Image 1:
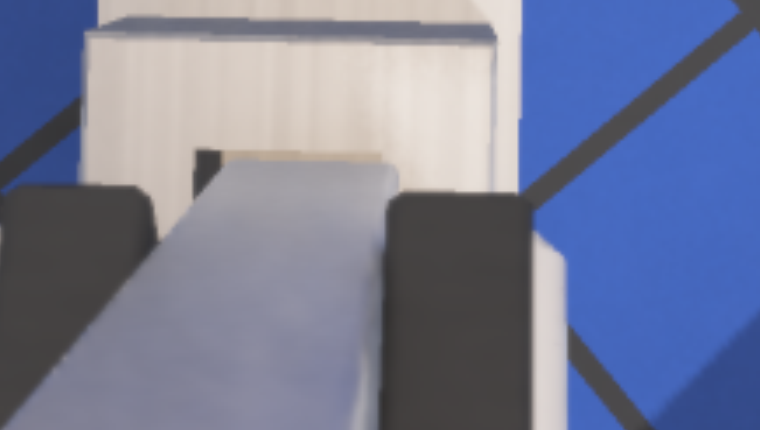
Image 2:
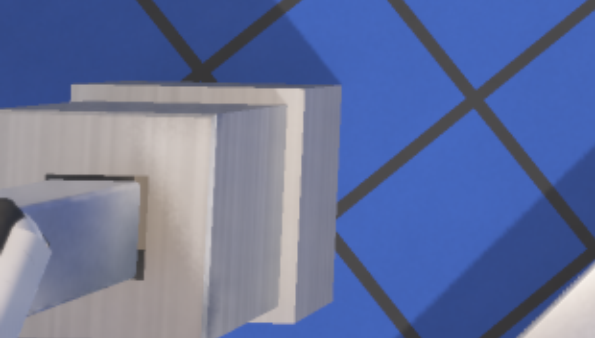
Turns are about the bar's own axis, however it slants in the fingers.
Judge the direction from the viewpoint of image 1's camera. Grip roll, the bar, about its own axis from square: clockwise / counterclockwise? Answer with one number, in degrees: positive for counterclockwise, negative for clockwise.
0
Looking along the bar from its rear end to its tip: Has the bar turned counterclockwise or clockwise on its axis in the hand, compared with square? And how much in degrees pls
0 deg
